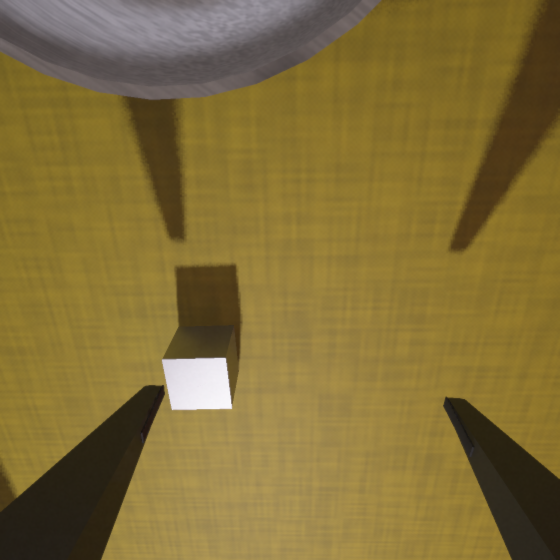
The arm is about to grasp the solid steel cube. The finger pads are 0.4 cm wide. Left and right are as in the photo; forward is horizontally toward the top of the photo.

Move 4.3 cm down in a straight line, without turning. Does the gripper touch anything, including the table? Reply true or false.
true
